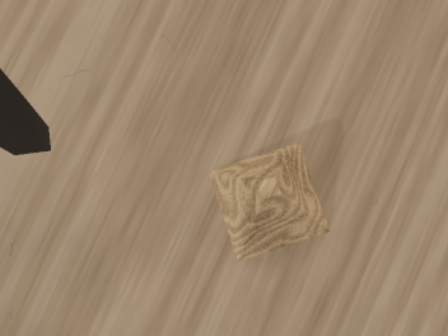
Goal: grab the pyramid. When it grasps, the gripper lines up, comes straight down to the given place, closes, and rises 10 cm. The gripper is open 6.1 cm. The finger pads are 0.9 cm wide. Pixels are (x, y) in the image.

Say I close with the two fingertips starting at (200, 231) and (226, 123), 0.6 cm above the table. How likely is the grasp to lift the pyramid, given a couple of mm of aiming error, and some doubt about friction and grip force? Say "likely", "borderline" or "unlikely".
unlikely
